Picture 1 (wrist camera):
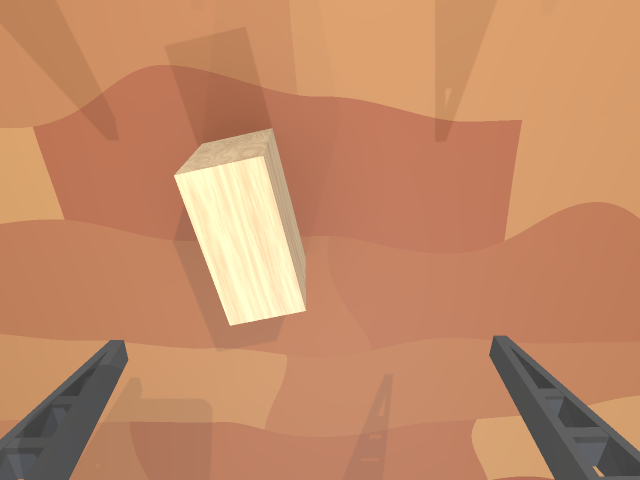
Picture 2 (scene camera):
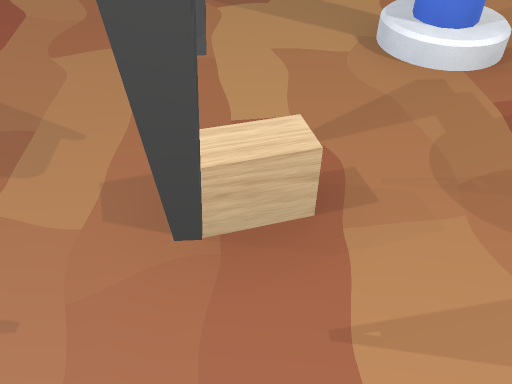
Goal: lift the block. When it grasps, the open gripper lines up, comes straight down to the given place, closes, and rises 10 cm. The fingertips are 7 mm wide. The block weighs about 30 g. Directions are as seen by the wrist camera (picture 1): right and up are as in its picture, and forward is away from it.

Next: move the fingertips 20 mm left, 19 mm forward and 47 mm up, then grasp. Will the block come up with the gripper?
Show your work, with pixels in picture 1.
Open fingertips: (89, 185) and (406, 185)
Their height above the table: 21 mm
Way in: clear.
The fingers overlap it by 16 mm from their tips.
Width at the pads: 26 mm
Once gripped, the pads press on it about 10° from head-on.
Weight: about 30 g
Center of mass: (251, 223), 15 mm horizontally from the middle of where it's gripped
The pads can hold that.
Answer: Yes
